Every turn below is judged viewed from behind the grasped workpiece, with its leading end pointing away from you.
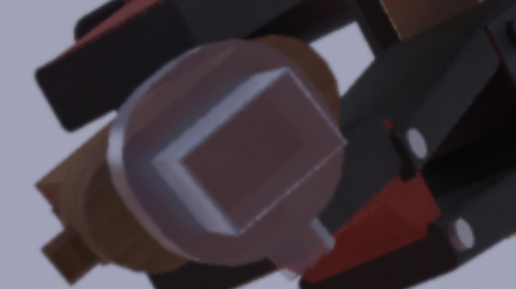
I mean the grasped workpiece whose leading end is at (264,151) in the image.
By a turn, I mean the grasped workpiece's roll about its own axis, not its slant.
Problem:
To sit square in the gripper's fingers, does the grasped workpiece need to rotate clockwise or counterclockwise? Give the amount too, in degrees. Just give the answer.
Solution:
10° counterclockwise
